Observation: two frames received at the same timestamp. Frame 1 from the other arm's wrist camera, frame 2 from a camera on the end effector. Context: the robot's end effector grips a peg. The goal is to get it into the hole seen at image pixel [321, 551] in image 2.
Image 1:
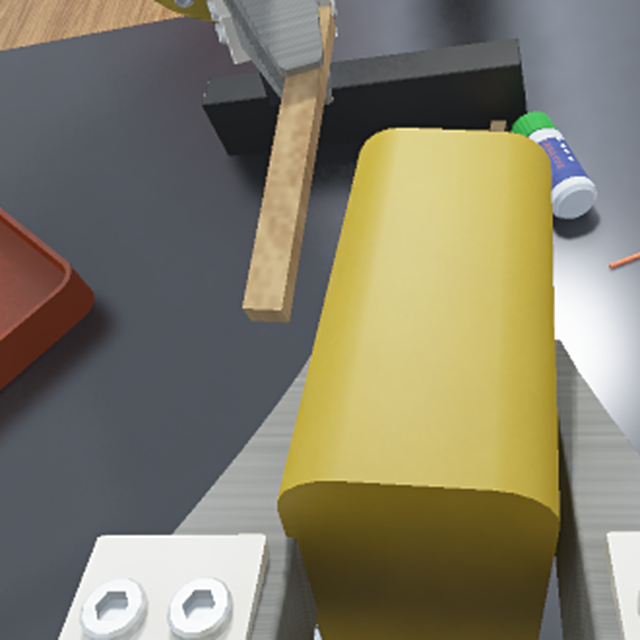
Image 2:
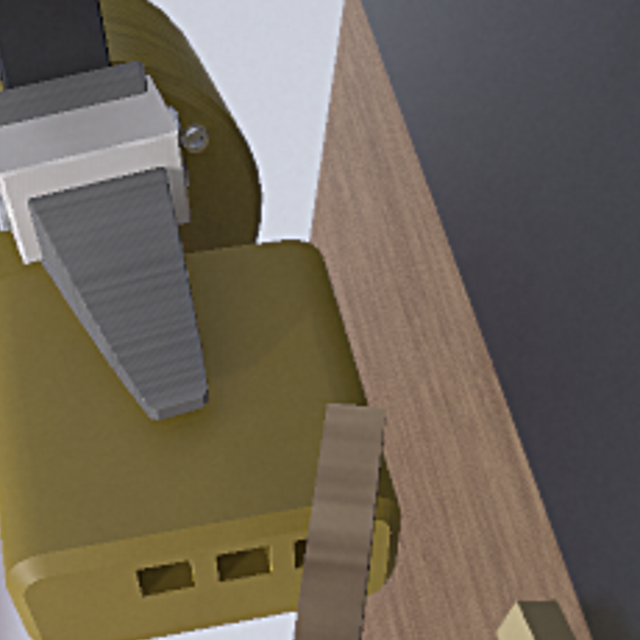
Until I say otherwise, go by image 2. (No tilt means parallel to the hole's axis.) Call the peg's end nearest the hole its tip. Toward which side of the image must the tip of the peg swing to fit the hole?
Left
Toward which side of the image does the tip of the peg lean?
Right
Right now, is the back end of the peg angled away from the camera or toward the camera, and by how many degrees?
Toward the camera, 3.8 degrees
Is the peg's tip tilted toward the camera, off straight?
No.
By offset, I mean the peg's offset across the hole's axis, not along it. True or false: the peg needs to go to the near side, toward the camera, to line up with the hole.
False
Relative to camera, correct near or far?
Far
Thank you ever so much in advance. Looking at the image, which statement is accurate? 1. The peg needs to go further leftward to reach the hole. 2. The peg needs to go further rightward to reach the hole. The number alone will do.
1
